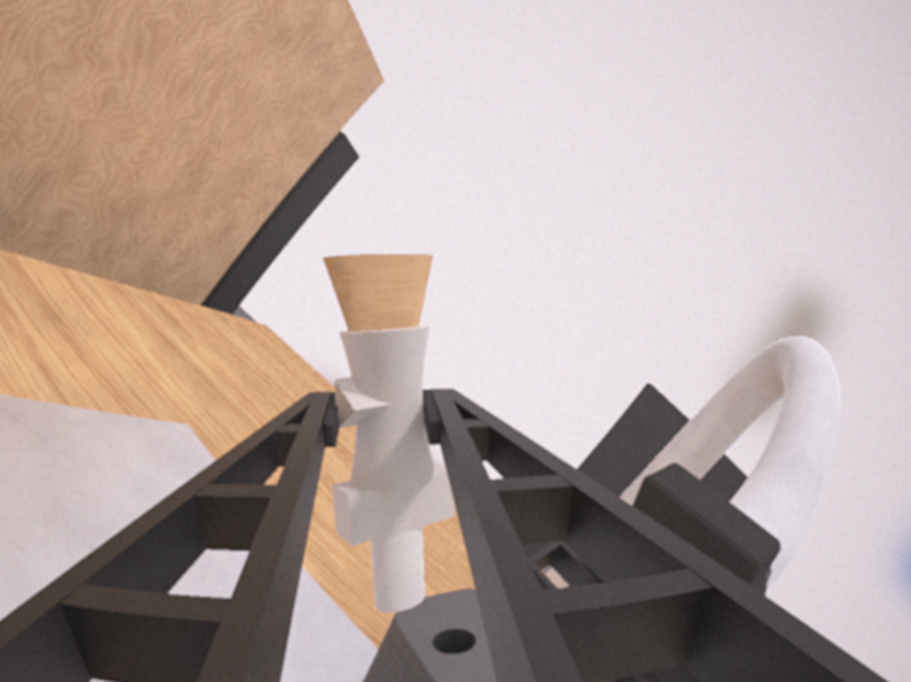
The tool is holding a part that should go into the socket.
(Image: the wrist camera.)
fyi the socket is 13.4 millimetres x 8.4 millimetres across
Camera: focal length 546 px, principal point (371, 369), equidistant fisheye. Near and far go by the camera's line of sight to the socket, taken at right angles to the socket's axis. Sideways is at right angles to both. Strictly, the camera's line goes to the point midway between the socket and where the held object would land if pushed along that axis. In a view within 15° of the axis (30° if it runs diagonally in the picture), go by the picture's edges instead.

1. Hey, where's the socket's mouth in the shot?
(454, 641)
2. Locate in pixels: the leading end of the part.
(400, 602)
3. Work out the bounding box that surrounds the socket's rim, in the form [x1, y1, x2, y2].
[432, 628, 476, 654]
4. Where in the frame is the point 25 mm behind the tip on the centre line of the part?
(394, 501)
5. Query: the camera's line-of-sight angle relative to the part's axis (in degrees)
59
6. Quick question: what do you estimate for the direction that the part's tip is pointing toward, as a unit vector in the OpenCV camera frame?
[0.06, 0.99, 0.12]
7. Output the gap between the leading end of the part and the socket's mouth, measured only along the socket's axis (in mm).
14
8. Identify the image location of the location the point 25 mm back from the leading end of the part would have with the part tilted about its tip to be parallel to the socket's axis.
(437, 519)
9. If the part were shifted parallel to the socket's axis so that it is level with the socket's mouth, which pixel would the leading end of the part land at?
(382, 640)
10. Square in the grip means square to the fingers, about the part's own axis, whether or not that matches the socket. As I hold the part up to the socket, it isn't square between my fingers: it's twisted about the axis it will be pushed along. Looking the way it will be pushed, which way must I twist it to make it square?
Clockwise
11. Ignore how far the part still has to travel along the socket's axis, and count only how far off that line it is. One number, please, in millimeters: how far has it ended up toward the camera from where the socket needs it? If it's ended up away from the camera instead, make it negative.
+11 mm
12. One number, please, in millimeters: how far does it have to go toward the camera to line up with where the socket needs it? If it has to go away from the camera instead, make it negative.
-11 mm
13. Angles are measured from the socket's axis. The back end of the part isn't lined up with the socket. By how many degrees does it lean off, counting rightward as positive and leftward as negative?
-23°
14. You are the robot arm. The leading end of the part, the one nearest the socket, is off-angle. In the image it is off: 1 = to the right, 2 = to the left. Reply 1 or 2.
1
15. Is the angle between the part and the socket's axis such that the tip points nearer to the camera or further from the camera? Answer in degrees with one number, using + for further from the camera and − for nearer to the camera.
-6
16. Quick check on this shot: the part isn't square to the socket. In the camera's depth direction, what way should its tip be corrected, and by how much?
Away from the camera, 6°
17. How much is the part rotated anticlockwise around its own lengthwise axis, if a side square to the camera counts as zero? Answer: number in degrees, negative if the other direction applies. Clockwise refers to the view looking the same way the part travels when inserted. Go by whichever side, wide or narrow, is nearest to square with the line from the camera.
+29
